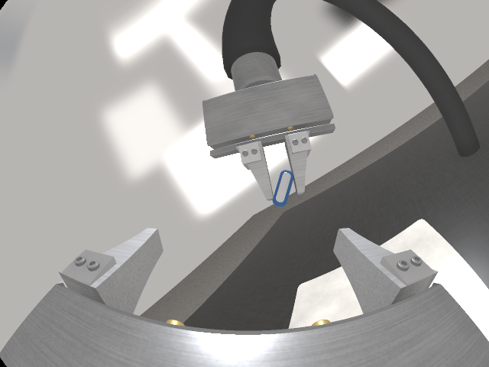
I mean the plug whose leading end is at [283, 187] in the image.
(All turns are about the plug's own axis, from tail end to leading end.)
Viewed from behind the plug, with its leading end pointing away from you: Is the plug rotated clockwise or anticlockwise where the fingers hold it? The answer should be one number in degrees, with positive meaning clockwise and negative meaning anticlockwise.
-28.4

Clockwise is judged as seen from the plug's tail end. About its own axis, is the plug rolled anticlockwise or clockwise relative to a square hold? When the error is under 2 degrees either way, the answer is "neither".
anticlockwise
